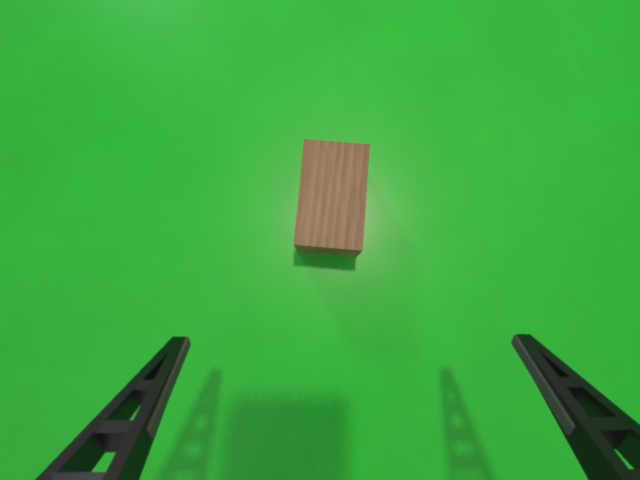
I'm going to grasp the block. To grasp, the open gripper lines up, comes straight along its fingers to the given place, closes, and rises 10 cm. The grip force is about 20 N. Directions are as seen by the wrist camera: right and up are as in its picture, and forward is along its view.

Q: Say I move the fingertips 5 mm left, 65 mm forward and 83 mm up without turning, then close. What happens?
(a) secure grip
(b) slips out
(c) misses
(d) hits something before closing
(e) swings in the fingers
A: a

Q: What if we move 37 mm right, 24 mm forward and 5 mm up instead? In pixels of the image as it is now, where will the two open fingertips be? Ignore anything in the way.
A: (302, 310) and (571, 308)

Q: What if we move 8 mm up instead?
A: (190, 316) and (512, 314)
